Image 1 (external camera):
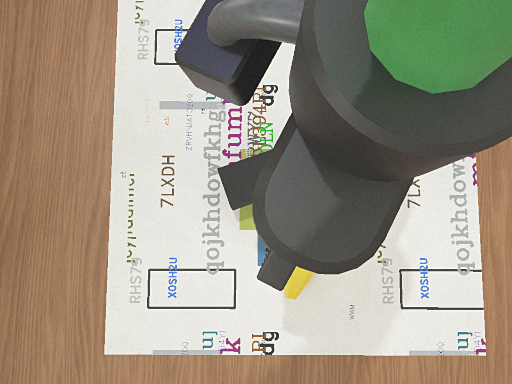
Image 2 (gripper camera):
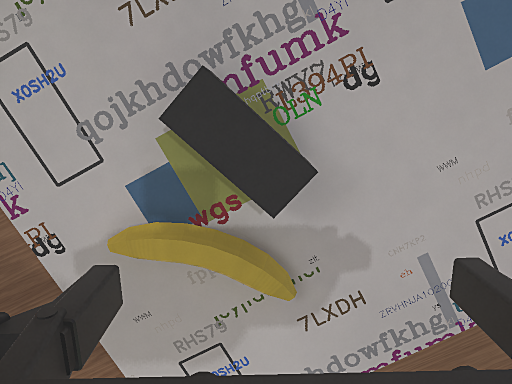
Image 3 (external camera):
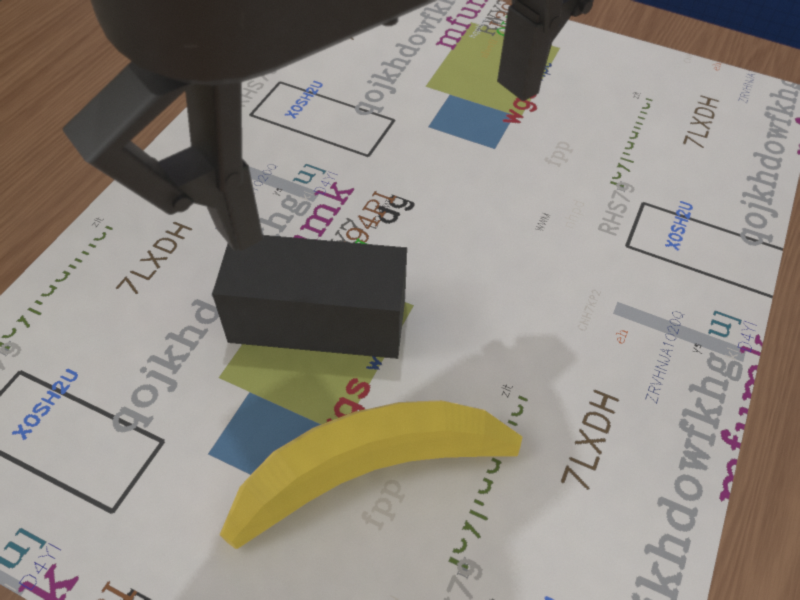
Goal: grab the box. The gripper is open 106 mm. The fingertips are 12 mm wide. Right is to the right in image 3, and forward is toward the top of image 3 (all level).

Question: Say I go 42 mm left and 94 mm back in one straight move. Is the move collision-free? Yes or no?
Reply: Yes
